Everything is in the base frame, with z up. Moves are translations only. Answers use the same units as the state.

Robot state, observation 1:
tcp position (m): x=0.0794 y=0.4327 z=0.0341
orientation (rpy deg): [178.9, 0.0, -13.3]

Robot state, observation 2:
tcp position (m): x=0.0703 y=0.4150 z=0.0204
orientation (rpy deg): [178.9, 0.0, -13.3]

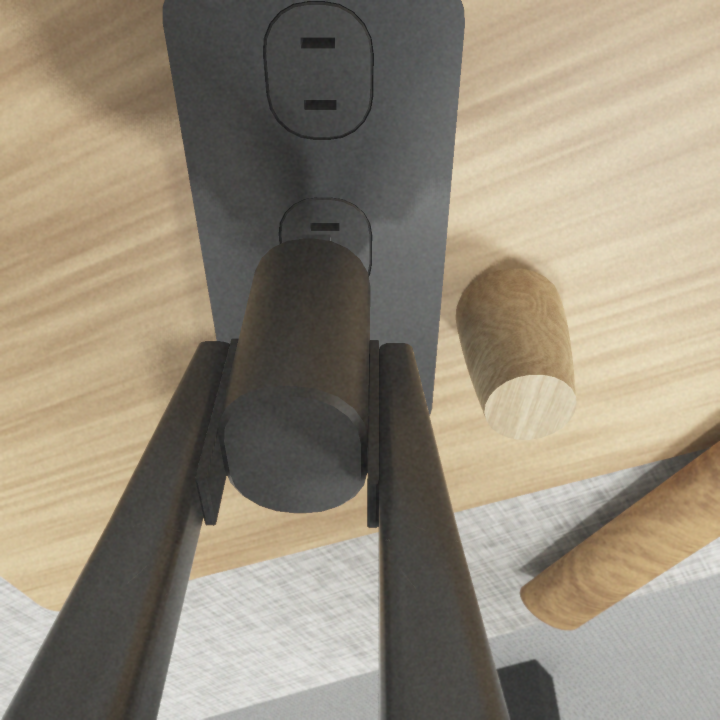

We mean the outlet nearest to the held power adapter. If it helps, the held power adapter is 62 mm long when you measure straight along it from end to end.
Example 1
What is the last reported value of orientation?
[178.9, 0.0, -13.3]
